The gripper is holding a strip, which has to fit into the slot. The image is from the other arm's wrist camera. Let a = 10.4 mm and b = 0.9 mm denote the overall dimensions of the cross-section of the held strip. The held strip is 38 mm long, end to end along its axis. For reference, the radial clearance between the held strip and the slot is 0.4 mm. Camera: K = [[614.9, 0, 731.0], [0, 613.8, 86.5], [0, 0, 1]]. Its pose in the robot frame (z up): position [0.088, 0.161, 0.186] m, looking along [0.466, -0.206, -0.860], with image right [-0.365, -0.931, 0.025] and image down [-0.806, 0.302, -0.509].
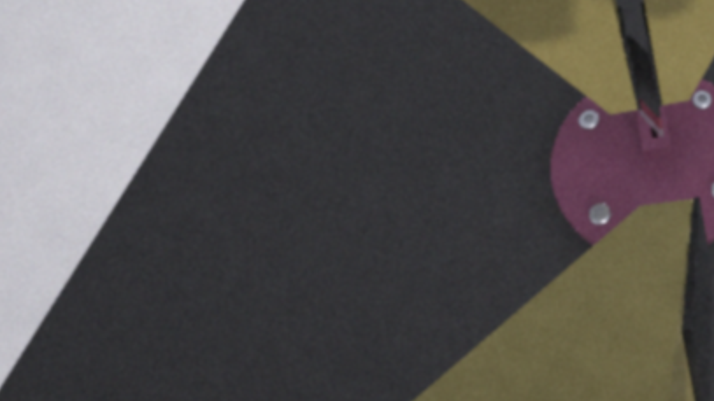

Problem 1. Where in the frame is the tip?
(652, 124)
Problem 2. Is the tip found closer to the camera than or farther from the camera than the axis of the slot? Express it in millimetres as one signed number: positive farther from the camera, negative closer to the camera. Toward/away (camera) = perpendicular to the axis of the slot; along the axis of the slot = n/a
-4
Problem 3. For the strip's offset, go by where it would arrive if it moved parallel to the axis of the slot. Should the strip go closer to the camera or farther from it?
Farther
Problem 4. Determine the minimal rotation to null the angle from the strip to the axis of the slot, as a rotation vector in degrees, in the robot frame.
[-1, -4, 0]
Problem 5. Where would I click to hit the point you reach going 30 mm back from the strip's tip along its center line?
(642, 65)
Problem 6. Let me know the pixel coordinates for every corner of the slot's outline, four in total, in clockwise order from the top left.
(647, 107), (652, 106), (657, 137), (652, 138)
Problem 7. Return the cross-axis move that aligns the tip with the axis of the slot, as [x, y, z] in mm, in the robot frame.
[4.0, -0.8, 0.0]
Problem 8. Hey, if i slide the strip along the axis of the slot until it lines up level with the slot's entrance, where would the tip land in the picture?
(653, 133)
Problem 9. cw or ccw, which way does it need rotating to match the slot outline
cw
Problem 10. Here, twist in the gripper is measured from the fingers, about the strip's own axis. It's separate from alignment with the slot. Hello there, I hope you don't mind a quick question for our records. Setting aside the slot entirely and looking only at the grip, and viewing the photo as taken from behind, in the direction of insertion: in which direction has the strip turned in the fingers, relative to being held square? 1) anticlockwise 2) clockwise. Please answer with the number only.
1
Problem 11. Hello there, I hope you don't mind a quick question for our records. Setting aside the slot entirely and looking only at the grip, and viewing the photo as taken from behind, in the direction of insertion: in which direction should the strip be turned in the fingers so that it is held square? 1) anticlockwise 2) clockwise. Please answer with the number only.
2
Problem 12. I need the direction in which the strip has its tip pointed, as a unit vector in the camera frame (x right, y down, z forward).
[-0.02, 0.57, 0.82]
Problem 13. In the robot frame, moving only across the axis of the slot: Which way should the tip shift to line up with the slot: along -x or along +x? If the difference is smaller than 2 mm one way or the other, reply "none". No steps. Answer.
+x
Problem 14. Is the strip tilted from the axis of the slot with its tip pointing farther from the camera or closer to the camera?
closer
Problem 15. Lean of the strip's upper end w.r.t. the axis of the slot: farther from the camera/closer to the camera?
farther
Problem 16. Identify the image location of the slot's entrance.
(652, 122)
